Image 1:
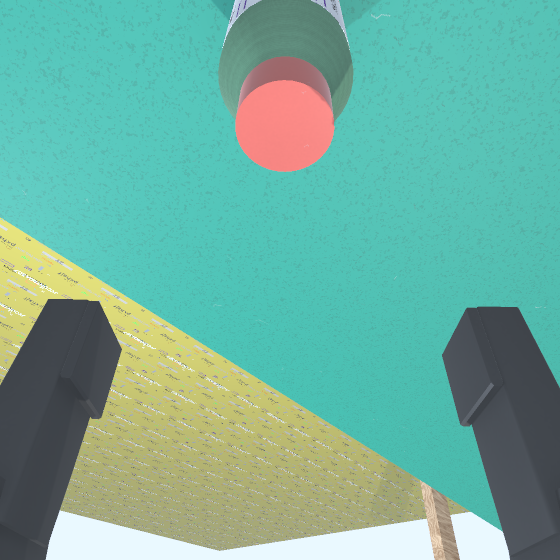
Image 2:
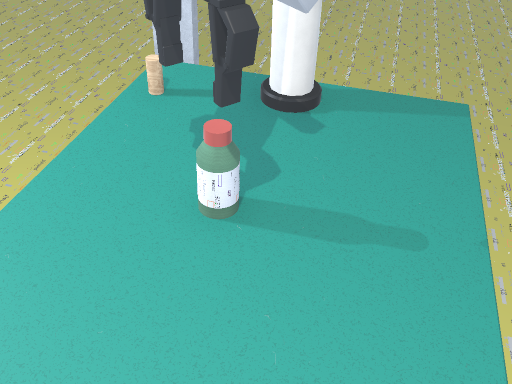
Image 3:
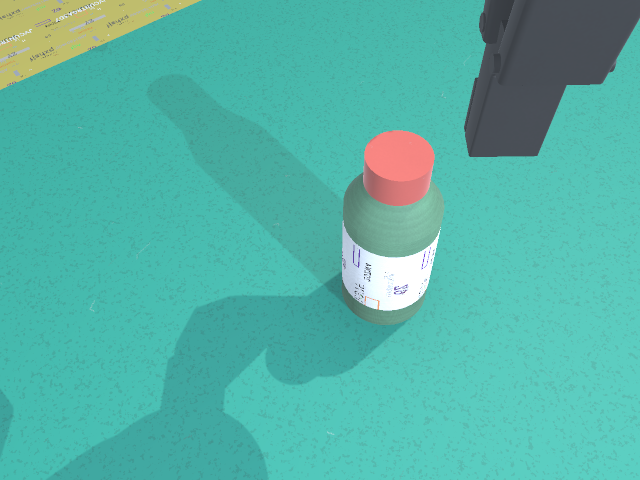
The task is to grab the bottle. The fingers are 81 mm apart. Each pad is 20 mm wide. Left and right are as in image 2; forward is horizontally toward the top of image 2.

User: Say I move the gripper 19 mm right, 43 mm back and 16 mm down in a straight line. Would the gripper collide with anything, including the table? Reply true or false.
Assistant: false
